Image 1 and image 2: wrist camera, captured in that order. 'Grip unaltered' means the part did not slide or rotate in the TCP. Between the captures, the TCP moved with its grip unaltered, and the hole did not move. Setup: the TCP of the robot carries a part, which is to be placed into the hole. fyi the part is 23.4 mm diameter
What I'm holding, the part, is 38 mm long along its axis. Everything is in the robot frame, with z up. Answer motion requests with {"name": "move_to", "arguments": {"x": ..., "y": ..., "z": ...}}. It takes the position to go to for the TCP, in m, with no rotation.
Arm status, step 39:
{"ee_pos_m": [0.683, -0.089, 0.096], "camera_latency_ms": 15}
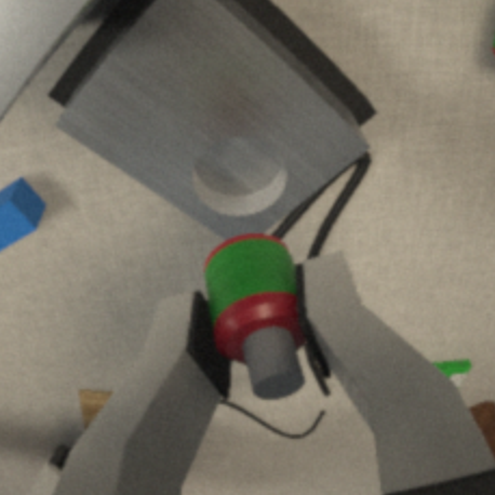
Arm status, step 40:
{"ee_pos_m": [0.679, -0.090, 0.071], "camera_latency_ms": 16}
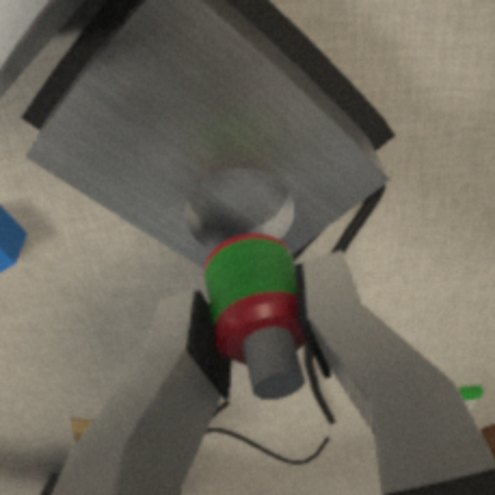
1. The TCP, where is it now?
[0.679, -0.090, 0.071]
